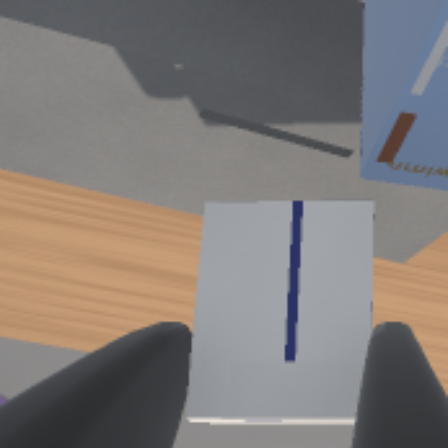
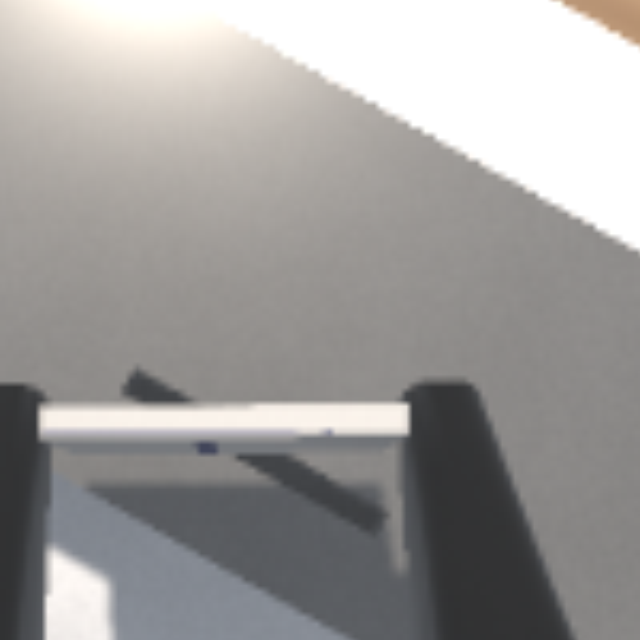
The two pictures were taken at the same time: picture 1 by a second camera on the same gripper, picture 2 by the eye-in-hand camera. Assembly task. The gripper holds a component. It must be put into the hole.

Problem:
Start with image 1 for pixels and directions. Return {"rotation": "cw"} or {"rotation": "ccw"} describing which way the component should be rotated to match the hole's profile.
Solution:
{"rotation": "cw"}

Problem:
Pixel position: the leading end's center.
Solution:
(289, 203)

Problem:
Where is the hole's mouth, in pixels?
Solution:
(277, 134)

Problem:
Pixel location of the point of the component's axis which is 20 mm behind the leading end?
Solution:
(282, 335)

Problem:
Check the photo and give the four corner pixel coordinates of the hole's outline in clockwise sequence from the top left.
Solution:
(202, 108), (354, 151), (347, 158), (197, 116)

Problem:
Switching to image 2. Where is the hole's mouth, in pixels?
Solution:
(255, 452)

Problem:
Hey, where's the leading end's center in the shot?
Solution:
(226, 440)

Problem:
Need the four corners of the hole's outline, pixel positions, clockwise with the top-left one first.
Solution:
(135, 367), (390, 512), (376, 537), (121, 392)

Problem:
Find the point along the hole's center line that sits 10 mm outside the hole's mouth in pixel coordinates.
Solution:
(256, 448)

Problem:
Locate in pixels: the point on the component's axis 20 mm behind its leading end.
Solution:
(225, 429)

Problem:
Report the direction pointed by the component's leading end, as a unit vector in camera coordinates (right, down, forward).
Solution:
[-0.01, 0.19, 0.98]

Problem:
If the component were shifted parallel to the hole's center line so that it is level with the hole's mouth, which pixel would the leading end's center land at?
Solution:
(227, 445)

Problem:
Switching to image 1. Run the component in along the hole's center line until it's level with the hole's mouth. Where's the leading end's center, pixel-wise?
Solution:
(293, 136)

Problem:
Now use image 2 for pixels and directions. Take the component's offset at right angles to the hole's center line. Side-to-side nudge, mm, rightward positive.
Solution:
2 mm

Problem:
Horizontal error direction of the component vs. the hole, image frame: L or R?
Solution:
L
